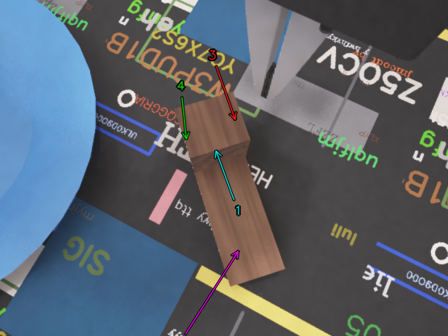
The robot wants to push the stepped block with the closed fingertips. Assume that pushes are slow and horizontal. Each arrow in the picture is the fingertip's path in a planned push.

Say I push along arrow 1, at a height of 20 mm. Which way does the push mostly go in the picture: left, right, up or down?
up

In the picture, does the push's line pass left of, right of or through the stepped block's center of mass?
Through it

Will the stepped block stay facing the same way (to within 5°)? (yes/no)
yes
